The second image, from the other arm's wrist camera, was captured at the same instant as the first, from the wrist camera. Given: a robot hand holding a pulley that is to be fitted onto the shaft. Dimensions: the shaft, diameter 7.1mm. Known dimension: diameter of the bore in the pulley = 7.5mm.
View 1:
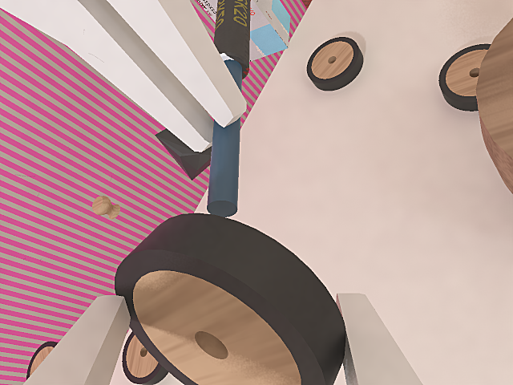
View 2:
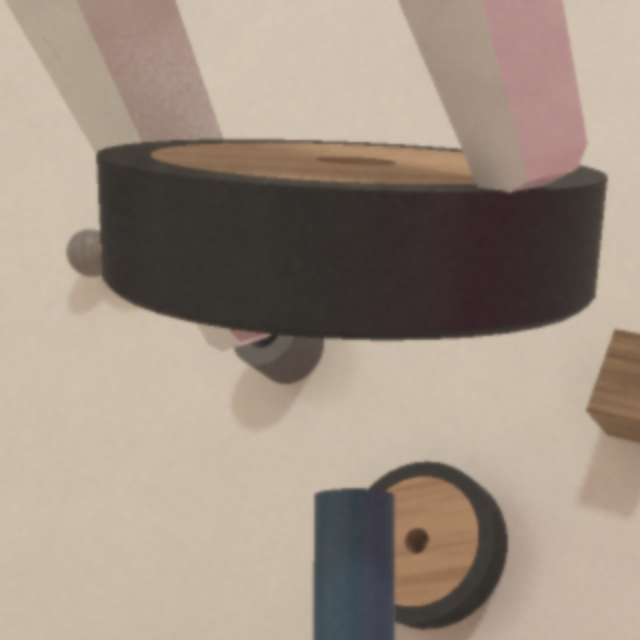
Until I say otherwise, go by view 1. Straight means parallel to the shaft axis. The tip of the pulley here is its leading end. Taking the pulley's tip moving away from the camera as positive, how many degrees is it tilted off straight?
14°

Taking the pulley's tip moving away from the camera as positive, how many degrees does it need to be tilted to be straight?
-14°

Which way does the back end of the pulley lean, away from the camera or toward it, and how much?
Toward the camera, 14 degrees.

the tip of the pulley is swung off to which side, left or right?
right

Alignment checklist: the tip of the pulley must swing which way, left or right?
left

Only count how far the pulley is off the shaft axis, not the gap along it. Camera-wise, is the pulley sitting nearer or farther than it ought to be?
farther

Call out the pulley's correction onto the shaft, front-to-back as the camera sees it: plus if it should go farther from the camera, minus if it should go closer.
-2 mm

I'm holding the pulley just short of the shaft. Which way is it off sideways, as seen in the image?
Right.

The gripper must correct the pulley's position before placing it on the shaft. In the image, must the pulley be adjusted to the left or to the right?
To the left
